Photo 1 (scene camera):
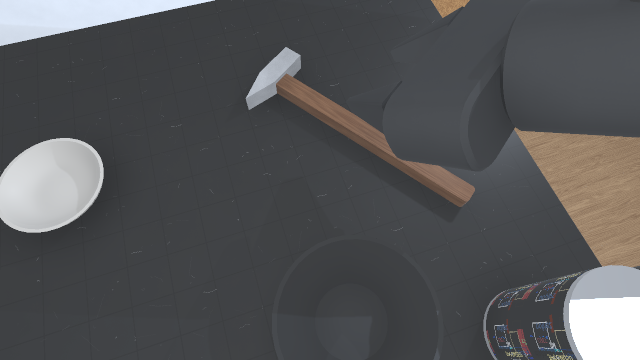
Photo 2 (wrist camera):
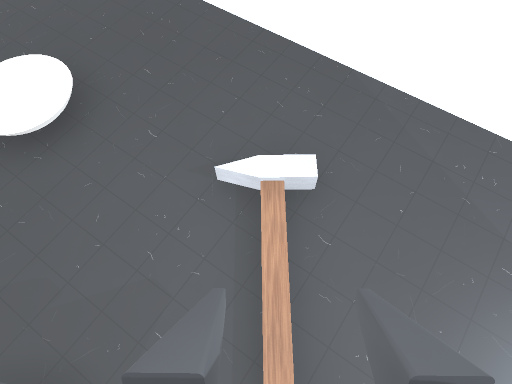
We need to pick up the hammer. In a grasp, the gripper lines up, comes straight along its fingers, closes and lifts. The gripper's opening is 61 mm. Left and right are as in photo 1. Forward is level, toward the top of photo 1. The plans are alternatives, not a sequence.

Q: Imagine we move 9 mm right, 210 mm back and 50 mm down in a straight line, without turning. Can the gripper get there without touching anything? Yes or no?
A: No

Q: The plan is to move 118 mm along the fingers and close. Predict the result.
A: It's held firmly, and lifts cleanly.

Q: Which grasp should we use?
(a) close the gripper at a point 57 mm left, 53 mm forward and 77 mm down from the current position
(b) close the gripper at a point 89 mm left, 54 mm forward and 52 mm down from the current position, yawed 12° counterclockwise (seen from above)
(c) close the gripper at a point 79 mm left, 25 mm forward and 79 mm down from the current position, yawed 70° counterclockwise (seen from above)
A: (a)

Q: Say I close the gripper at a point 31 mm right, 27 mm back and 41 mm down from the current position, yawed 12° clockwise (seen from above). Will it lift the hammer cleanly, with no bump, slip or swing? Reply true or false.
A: false

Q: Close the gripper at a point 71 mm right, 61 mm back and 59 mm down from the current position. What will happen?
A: A finger hits the can on the way in.

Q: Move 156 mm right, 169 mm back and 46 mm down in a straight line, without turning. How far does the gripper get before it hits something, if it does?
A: About 100 mm
